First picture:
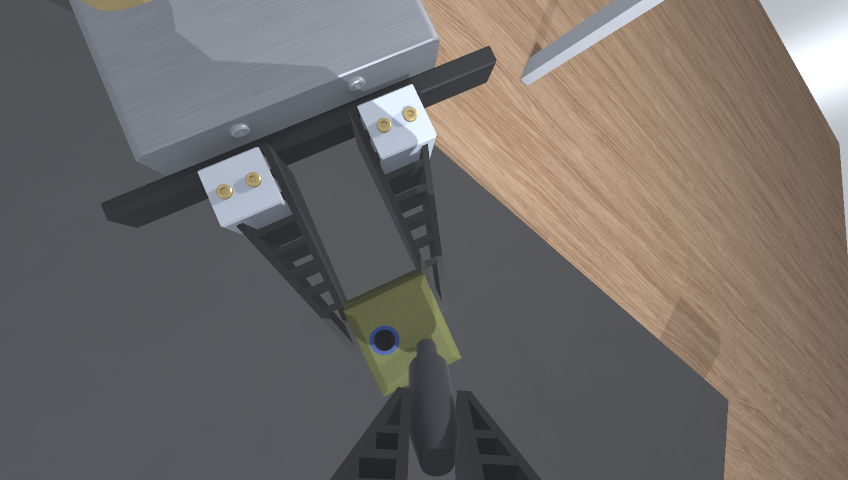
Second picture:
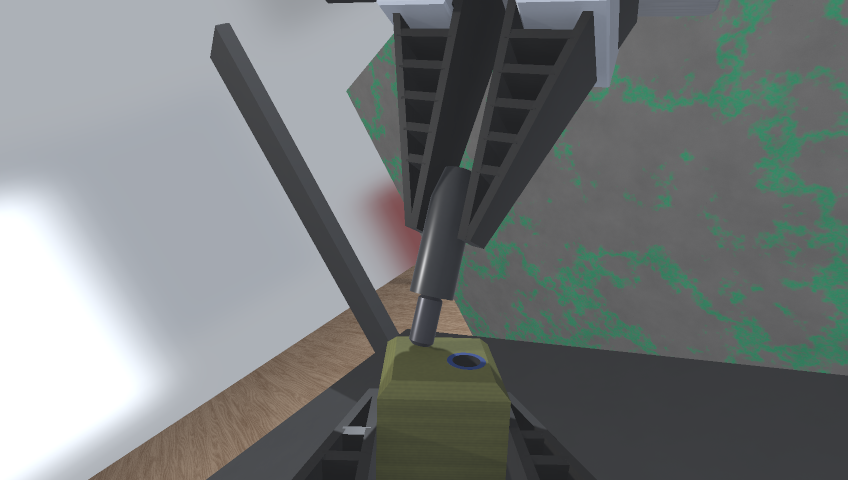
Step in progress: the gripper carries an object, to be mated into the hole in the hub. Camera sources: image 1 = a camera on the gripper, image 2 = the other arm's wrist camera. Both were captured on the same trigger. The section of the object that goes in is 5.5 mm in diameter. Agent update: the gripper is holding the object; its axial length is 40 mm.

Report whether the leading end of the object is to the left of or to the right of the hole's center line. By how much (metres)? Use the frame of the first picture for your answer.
0.0099 m right
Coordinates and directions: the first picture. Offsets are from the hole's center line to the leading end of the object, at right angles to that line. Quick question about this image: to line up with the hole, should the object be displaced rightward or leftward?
It should be displaced leftward.
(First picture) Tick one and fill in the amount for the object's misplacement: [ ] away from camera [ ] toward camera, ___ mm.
Away from camera, 5.4 mm
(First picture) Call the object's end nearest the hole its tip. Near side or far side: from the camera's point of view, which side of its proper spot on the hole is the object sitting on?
Far side
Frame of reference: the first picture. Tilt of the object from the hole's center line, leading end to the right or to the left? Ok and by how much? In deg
10° right
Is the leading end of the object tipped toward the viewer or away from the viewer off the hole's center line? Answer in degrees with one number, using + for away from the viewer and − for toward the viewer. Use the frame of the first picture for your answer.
-13
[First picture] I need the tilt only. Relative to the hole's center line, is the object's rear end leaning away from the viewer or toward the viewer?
away
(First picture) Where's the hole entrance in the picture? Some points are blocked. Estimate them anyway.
(384, 340)
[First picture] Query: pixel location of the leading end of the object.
(426, 346)
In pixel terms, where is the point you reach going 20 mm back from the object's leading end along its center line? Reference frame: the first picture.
(430, 393)
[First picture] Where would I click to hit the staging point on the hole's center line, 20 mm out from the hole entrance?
(388, 363)
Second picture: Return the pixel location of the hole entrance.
(466, 360)
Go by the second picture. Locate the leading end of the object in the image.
(420, 344)
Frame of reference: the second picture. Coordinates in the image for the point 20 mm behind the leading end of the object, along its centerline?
(440, 255)
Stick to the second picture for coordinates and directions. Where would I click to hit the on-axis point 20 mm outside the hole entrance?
(471, 265)
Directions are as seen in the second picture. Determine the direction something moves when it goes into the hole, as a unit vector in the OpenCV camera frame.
[-0.03, 0.99, 0.15]
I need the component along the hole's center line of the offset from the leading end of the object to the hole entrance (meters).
0.0006
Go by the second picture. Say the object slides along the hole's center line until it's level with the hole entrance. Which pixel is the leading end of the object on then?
(420, 347)
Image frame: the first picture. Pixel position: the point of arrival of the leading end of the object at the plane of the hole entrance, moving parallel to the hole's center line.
(425, 345)
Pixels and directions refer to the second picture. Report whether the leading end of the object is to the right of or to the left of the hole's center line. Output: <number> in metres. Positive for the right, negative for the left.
-0.0099
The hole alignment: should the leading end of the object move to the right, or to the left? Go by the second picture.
right
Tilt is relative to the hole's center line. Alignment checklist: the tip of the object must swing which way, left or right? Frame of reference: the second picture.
right
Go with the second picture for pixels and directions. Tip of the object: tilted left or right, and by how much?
Left by 10°
